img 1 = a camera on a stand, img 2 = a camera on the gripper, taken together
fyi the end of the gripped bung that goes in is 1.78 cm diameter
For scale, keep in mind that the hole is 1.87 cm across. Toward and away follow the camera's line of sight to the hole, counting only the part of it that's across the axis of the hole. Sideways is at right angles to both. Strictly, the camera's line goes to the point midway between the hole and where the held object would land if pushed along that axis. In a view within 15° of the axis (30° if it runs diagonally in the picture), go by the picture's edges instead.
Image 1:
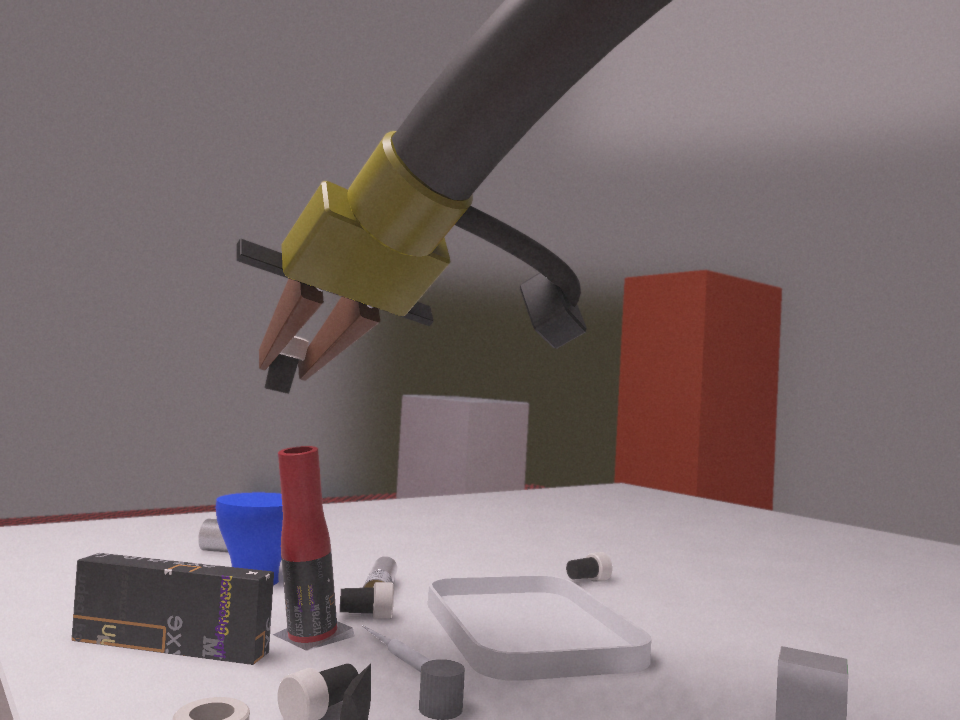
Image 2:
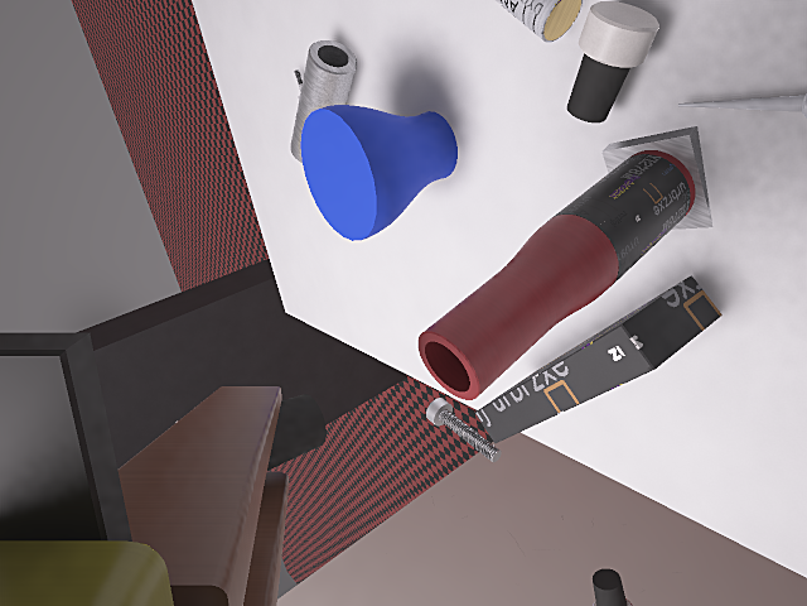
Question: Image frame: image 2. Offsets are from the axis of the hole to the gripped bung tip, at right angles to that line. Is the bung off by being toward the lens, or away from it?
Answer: Away from the lens, 19.1 mm.
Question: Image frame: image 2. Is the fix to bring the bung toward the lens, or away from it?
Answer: Toward the lens, 19.1 mm.
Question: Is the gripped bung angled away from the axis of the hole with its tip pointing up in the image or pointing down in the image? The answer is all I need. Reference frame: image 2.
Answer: down
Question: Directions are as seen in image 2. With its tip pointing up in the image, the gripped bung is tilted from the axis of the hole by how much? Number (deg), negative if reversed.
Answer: -16
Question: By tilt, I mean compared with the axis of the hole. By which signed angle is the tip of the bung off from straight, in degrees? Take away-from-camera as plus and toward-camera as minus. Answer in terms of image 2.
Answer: +13°
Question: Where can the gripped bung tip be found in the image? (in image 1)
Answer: (276, 391)
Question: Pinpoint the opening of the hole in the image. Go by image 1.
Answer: (298, 450)
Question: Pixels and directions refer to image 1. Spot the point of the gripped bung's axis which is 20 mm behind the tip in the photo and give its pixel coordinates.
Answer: (284, 362)
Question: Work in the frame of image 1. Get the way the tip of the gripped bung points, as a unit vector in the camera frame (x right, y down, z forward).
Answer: [-0.22, 0.97, -0.13]
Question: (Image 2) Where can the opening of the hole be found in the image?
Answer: (446, 367)
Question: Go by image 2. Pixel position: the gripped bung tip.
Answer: (312, 420)
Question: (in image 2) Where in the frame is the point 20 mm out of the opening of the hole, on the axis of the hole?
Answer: (399, 407)
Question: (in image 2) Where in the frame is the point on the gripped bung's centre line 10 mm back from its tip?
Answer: (282, 431)
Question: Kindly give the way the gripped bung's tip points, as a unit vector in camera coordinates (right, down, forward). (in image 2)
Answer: [0.77, -0.22, 0.60]
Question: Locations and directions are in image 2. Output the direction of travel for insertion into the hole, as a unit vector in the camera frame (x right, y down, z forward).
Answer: [0.71, -0.54, 0.46]
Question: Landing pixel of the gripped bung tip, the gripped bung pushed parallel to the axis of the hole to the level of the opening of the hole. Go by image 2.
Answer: (400, 350)
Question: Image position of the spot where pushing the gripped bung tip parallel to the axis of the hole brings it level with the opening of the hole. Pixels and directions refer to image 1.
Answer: (281, 445)
